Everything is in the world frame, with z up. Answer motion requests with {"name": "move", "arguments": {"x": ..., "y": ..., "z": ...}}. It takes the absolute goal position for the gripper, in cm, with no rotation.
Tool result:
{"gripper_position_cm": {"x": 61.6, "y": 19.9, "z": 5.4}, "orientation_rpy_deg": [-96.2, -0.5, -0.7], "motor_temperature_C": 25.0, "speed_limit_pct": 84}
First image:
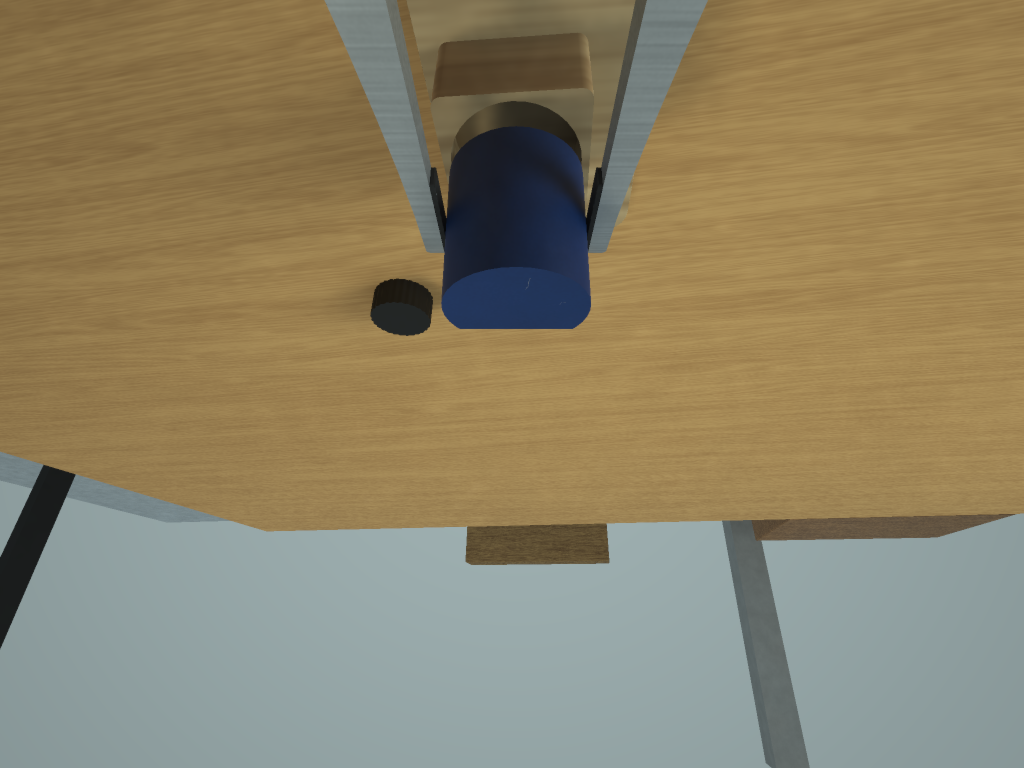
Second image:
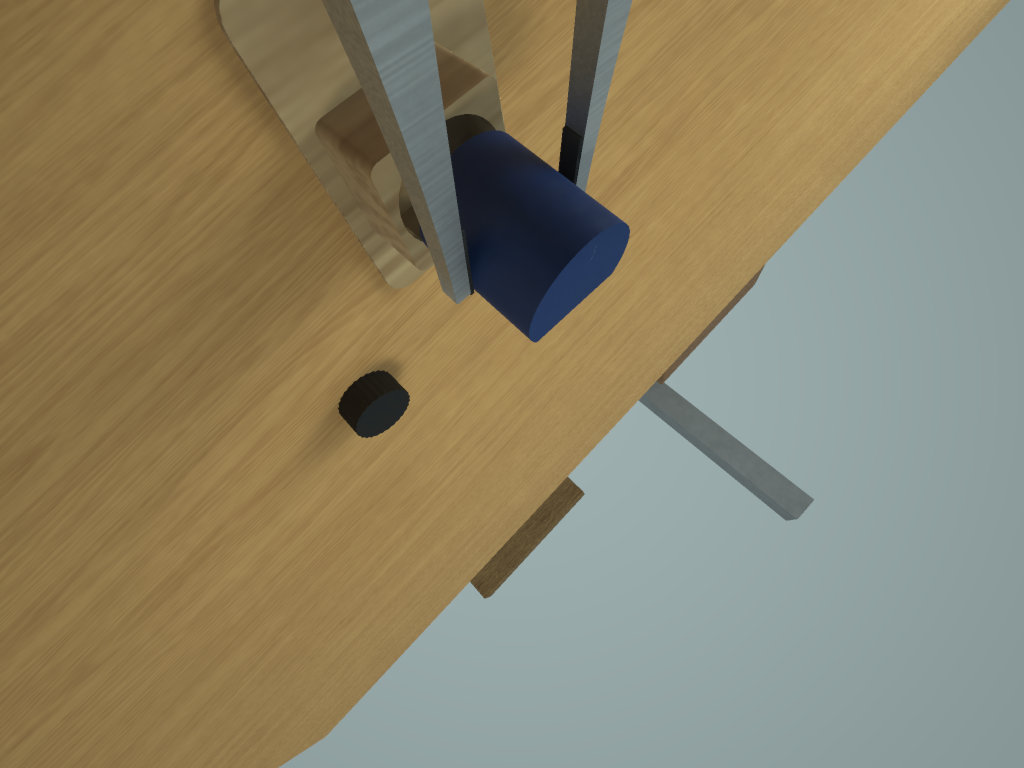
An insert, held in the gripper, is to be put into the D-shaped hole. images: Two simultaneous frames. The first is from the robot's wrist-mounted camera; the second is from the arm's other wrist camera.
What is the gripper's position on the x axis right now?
61.6
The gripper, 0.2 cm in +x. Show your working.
Now at {"x": 61.6, "y": 19.9, "z": 5.4}
Move by {"x": 0.2, "y": 0.0, "z": 0.0}
x: 61.6 + 0.2 = 61.8
y: 19.9 + 0.0 = 19.9
z: 5.4 + 0.0 = 5.4
Answer: {"name": "move", "arguments": {"x": 61.8, "y": 19.9, "z": 5.4}}
